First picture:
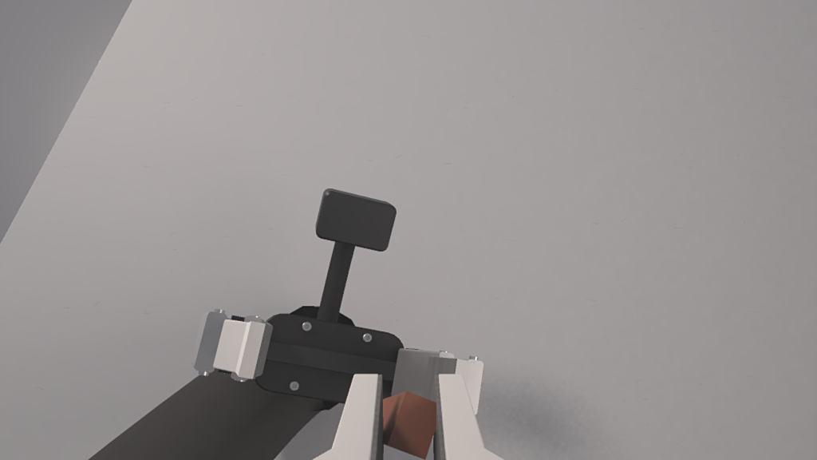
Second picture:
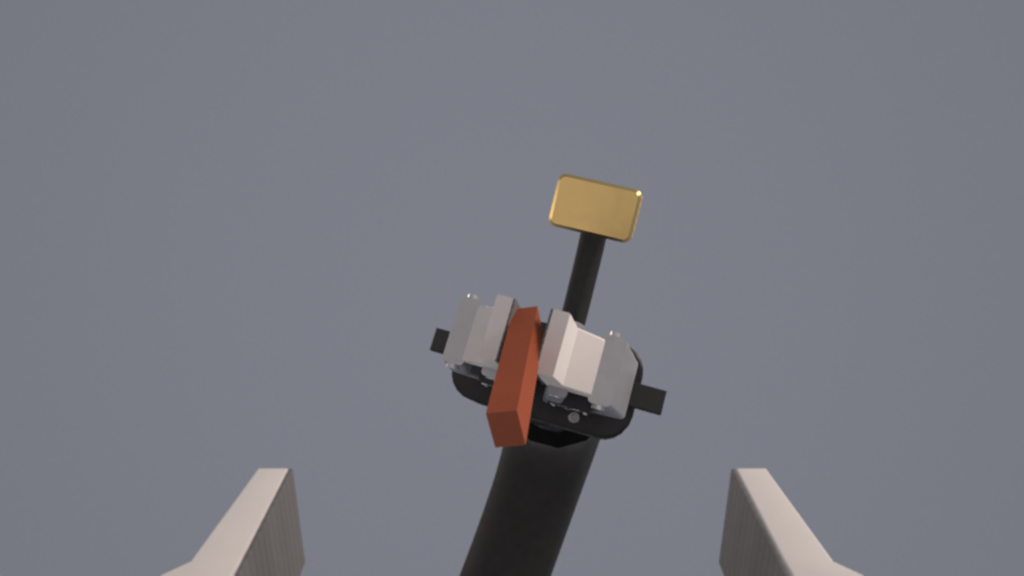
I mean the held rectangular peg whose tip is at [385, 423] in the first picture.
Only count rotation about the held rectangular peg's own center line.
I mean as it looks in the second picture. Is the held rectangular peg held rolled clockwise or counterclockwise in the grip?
counterclockwise

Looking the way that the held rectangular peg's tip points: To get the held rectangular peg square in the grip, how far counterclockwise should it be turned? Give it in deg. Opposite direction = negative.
20

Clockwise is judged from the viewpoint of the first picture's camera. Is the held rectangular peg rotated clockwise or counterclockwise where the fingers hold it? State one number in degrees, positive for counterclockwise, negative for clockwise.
-20

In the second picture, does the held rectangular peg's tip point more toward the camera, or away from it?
toward

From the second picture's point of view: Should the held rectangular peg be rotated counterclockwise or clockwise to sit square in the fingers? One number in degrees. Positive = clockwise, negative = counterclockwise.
20
